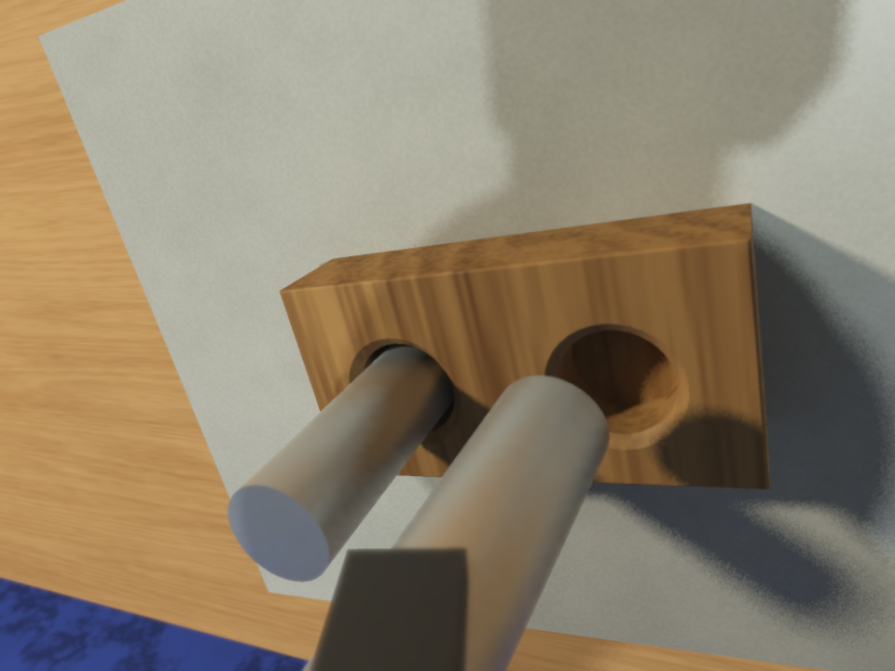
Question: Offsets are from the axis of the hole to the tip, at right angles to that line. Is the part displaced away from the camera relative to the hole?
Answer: No
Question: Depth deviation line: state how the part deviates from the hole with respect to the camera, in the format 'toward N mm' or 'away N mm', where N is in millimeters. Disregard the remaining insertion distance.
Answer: toward 1 mm
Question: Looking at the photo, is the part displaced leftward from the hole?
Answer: Yes
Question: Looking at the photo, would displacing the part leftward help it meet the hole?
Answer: No
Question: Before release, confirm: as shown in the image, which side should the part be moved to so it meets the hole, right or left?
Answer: Right
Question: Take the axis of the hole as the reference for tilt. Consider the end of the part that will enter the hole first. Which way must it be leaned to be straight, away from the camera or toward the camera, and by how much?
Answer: Away from the camera, 6.9°
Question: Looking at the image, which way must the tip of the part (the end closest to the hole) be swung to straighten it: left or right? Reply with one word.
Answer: left
